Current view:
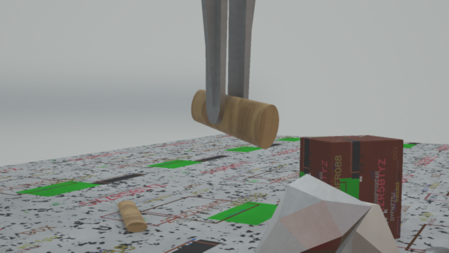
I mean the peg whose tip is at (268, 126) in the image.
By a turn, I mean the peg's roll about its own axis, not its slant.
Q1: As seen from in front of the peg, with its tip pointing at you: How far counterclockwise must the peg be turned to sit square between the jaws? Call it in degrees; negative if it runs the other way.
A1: 9

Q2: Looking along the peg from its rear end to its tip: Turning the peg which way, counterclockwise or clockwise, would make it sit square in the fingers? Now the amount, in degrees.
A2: 9 degrees clockwise

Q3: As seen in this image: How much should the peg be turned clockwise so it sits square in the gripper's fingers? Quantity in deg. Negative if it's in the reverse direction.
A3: -9
